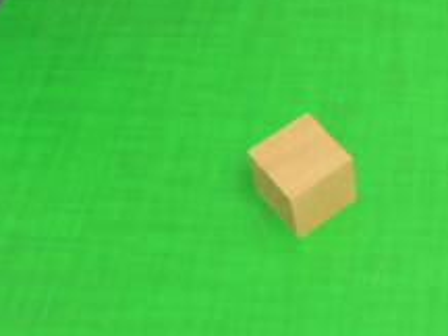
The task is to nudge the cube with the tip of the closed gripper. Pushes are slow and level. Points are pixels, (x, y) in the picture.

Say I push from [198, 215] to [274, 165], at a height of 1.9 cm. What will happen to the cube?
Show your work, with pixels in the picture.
In the picture, it goes mostly right.
The center of mass is at [303, 175]. Projected to the push's height, it's at [301, 164].
The push's line passes above the center of mass.
Pushing right, above the center of mass, turns it clockwise.
Answer: It slides, and turns clockwise by about 20° (seen from above).
